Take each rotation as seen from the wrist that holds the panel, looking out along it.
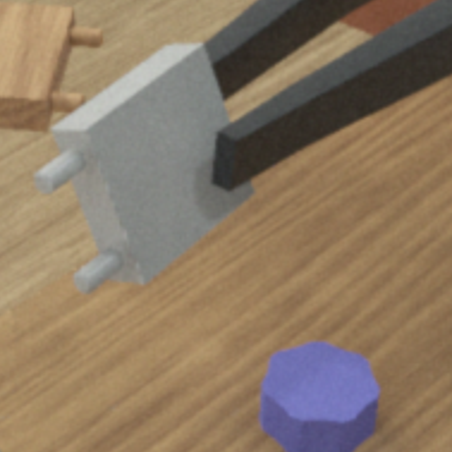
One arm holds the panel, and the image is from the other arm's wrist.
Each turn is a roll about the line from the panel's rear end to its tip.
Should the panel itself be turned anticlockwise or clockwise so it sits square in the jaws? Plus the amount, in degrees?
25° anticlockwise
